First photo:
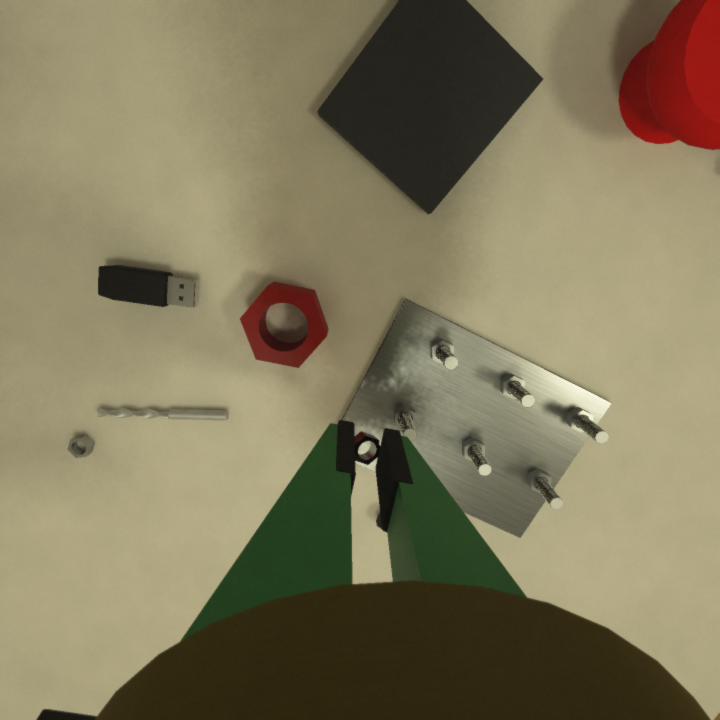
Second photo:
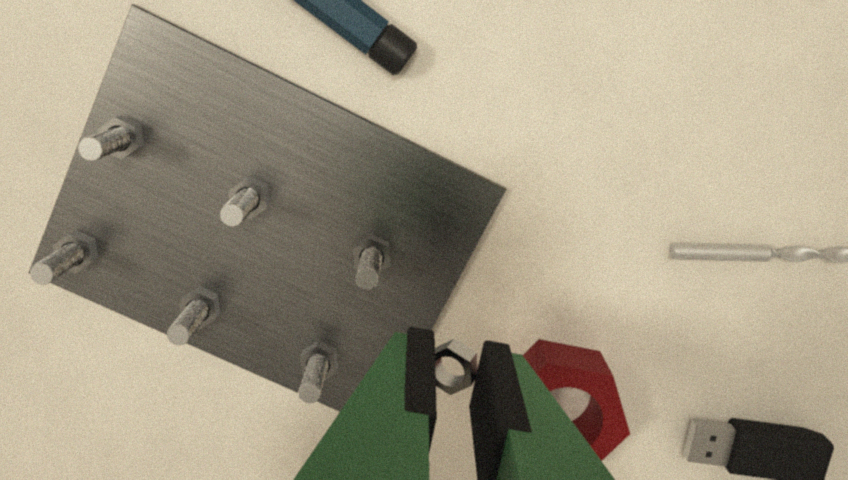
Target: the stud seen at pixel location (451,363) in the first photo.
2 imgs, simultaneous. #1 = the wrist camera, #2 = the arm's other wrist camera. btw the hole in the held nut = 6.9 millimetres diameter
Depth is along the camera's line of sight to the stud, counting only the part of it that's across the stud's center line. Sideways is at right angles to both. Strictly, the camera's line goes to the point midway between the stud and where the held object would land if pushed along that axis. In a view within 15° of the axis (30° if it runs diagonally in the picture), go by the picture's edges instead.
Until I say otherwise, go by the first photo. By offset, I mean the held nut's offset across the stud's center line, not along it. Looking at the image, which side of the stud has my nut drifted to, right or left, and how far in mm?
Left, 42.6 mm
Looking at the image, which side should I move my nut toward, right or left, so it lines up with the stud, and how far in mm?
Right, 42.6 mm
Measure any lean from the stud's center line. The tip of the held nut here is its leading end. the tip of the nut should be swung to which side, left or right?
right
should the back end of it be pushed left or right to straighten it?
left
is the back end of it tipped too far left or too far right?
right
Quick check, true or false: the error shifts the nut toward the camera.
False
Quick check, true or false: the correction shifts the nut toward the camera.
True
